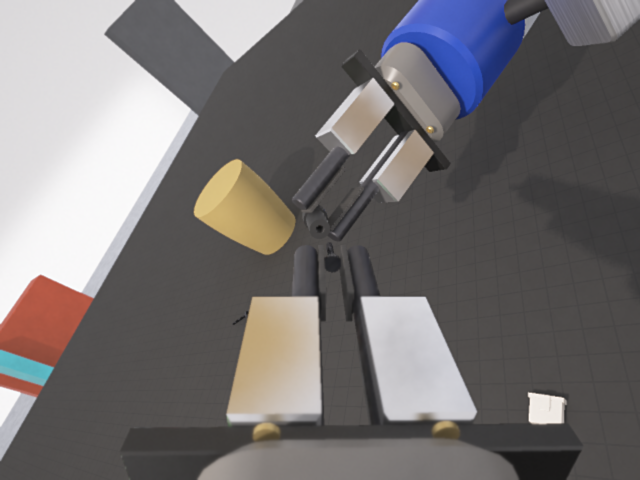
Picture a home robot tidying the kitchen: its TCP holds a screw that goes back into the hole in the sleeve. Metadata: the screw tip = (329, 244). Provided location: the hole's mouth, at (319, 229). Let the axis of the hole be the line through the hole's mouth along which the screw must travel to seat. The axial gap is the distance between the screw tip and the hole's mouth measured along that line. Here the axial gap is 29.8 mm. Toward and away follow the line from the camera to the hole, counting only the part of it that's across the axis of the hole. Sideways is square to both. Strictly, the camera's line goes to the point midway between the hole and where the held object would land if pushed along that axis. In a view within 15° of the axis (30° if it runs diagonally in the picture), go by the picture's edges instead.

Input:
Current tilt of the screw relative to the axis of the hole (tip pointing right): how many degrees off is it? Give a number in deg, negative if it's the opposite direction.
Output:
+4
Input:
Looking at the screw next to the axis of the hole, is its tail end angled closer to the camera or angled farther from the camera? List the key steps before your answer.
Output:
Tip at (329, 244)
20 mm back along its center line: (331, 259)
If it were straight, that would be at (337, 263)
The difference has a component of 5.5 px closer to the camera
At about 2.2 px/mm, that's 5.5 / 2.2 = 2.5 mm
Its tail end leans asin(2.5 / 20) = 7° that way, so its tip points farther from the camera
Answer: Closer
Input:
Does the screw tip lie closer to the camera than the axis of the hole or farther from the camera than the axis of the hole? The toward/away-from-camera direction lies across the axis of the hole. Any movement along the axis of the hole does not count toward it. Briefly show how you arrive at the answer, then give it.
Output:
Tip at (329, 244), hole at (319, 229)
Gap along the axis ≈ 29.8 mm
Pushed straight in, it lands at (320, 223)
Its miss has a component of 5.2 px closer to the camera
Scale that way ≈ 1.76 px/mm
Offset = 5.2 / 1.76 = 3.0 mm
Answer: Closer
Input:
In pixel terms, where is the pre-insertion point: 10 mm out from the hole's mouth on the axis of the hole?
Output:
(322, 236)
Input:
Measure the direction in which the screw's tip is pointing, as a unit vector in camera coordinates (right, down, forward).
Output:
[-0.03, -0.28, 0.96]
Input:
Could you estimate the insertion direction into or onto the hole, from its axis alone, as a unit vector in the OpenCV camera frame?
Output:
[-0.14, -0.37, 0.92]
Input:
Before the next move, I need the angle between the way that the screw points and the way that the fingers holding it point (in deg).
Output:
11
